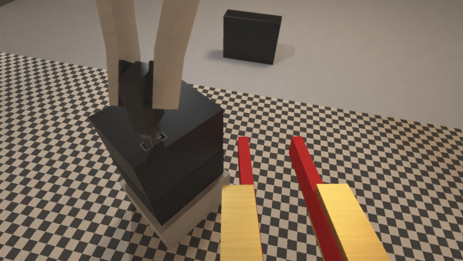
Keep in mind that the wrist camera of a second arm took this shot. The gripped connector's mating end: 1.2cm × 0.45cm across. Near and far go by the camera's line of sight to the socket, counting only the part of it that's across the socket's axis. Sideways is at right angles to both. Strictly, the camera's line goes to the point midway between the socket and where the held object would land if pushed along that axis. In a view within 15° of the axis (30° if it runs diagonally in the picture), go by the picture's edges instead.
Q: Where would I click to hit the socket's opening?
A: [153, 141]

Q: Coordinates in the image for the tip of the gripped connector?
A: [153, 138]

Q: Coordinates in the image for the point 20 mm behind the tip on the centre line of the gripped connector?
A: [146, 110]

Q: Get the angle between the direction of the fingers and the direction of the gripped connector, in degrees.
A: 41

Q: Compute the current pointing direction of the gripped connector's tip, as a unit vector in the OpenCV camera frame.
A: [-0.07, 0.68, 0.73]

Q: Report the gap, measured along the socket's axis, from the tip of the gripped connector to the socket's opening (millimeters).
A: 2.7

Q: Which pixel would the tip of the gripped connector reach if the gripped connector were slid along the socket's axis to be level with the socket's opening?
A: [154, 142]

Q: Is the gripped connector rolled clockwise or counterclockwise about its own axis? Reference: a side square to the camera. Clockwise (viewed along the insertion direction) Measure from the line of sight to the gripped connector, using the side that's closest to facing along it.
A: Clockwise

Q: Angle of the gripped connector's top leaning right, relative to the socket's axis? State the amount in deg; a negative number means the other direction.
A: 3

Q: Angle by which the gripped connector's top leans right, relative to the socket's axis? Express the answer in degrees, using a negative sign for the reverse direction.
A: 3

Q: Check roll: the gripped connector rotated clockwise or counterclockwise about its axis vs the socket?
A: Counterclockwise

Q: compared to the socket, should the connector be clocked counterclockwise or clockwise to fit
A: clockwise
